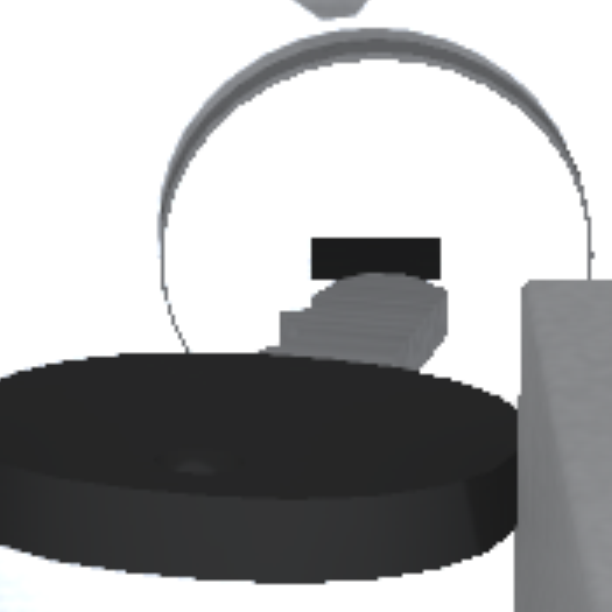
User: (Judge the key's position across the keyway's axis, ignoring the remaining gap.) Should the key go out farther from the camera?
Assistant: Yes
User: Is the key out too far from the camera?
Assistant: No
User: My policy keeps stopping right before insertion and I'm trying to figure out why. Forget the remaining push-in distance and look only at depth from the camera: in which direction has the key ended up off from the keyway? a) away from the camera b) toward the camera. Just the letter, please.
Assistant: b
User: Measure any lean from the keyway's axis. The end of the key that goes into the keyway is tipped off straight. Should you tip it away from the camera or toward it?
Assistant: toward
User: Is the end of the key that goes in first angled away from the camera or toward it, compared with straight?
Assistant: away
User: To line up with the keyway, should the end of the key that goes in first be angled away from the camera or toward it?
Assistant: toward
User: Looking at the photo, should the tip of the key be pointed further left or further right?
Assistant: It should be pointed further left.
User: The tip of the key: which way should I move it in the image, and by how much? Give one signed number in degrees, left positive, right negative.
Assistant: 12°
